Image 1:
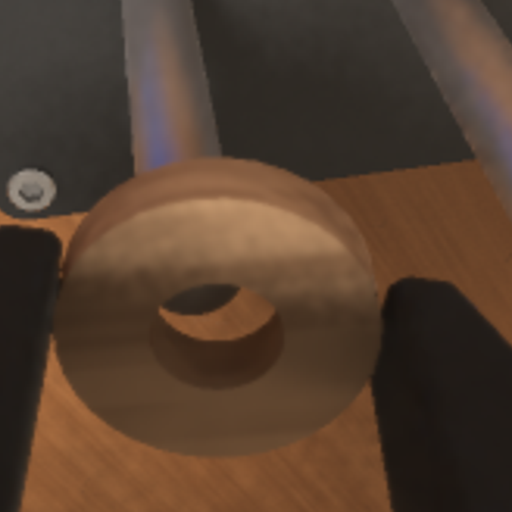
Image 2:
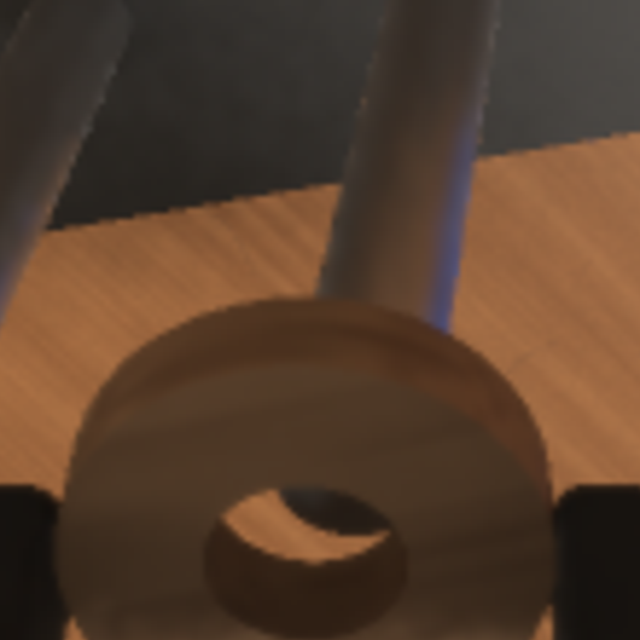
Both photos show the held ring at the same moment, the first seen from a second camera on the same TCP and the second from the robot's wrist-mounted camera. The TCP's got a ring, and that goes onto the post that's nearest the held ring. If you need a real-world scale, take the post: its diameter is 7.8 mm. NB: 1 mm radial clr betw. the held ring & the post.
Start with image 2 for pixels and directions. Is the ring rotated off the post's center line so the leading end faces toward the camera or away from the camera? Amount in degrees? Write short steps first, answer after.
If it were straight, the ring would be seen about 41° from end-on
It's seen about 40° from end-on
Its tail end leans 41 - 40 = 1° toward the camera, so its leading end points away from the camera
Answer: away, 1°
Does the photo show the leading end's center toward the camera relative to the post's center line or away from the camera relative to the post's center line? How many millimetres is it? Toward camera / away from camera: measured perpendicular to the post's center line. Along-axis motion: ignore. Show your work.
Image 2: leading end at [311, 487], post at [348, 478]
Image 1: leading end at [216, 290], post at [194, 275]
Let g be the gap along the axis, d the offset away from image 2's camera, and s the offset to the right in image 2
s ≈ -1.7 mm
In image 2 it looks 0.8 mm out along the axis: 0.65 g + 0.76 d + 0.01 s = 0.8
In image 1 it looks 1.4 mm out along the axis: 0.59 g - 0.73 d - 0.34 s = 1.4
Solving: g = 1.3 mm, d = -0.1 mm
Answer: toward, 0.1 mm
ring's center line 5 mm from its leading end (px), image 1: [217, 331]
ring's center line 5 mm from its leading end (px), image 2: [306, 555]
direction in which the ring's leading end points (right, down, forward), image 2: [0.00, -0.52, 0.85]
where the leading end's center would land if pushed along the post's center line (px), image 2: [314, 470]
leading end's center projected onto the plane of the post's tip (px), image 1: [215, 280]
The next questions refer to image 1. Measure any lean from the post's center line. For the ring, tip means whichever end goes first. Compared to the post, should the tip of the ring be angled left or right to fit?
Left.
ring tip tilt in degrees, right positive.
5
